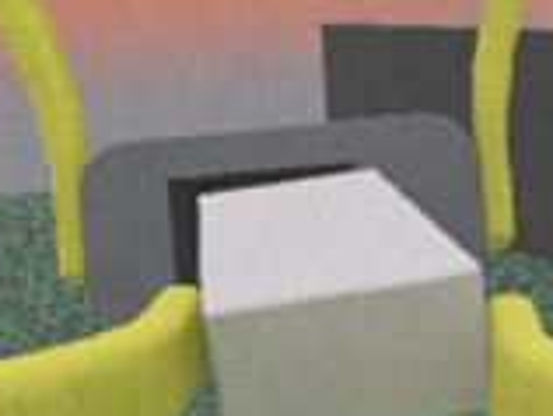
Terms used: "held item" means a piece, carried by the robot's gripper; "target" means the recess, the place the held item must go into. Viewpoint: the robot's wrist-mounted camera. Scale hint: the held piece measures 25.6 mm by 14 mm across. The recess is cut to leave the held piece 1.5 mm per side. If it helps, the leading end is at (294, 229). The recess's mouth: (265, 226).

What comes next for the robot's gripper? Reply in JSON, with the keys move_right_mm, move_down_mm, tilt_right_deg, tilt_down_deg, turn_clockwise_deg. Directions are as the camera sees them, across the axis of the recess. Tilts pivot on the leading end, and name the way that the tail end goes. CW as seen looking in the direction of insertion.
{"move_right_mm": -4.8, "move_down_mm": -0.4, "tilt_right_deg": -10, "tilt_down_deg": -9, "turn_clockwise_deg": 3}

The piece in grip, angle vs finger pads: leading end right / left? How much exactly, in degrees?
left, 9°

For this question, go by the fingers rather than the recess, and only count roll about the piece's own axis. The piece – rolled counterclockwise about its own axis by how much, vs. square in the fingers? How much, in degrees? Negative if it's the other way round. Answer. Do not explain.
9
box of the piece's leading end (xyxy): [203, 172, 382, 285]
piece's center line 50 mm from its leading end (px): (324, 296)
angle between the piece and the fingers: 9°

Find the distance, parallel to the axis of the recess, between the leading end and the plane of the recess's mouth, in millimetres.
Can't tell exactly from nearly end-on: probably 0 to 13 mm. A side view would settle it.
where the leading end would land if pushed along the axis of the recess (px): (297, 229)
